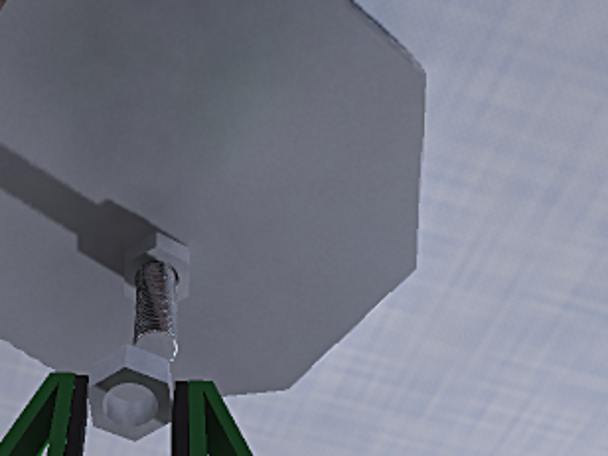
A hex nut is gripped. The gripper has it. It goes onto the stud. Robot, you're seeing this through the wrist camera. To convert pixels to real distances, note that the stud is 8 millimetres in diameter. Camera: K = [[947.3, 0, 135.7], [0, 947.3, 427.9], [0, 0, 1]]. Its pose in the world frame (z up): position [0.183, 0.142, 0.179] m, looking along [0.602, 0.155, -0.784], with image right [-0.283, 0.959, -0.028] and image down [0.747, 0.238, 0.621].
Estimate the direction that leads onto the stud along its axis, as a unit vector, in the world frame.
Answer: [0.00, 0.00, -1.00]

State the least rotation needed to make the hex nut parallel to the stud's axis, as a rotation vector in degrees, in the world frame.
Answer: [0, 0, 0]

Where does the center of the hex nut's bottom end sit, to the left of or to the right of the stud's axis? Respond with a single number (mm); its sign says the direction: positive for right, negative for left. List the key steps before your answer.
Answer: Leading end at x=131, y=380, stud at x=155, y=349
Gap along the axis ≈ 15.0 mm
Pushed straight on, it lands at x=134, y=330
Its miss has a component of 21.5 px left
Scale that way ≈ 5.66 px/mm
Offset = 21.5 / 5.66 = 3.8 mm
So: -3.8

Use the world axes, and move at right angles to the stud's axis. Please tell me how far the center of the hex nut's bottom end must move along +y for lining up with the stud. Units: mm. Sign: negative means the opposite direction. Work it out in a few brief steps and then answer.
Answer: Move right ≈ 3.8 mm, along [-0.26, 0.97, 0.00]
Move to the far side ≈ 3.8 mm, along [0.97, 0.26, 0.00]
y: 3.8 × 0.97 + 3.8 × 0.26 = 4.7 mm
So: 4.7

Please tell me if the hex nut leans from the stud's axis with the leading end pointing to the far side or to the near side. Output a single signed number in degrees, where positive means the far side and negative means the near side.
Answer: 0

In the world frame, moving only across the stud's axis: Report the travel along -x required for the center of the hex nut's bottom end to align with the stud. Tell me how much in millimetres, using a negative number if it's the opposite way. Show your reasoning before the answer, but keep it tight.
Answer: Move right ≈ 3.8 mm, along [-0.26, 0.97, 0.00]
Move to the far side ≈ 3.8 mm, along [0.97, 0.26, 0.00]
x: 3.8 × -0.26 + 3.8 × 0.97 = 2.7 mm
So: -2.7

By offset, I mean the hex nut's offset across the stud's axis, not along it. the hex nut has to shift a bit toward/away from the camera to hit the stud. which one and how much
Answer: away, 3.8 mm
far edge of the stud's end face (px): x=154, y=367
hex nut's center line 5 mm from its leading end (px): x=130, y=398
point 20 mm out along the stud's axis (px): x=153, y=418
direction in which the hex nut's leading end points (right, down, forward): [0.03, -0.62, 0.78]
